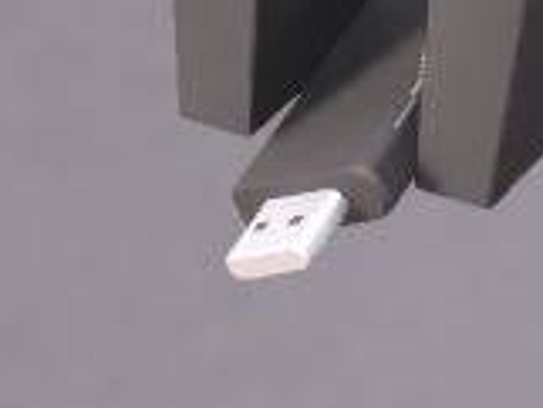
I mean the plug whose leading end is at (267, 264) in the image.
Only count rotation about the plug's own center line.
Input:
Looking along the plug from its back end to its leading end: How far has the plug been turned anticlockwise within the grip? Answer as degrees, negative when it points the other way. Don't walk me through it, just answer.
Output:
-30

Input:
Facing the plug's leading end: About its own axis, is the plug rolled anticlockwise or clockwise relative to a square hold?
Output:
anticlockwise

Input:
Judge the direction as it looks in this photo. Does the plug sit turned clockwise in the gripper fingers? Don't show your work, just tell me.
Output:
no

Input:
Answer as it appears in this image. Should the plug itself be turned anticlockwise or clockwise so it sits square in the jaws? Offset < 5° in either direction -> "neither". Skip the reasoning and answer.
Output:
clockwise
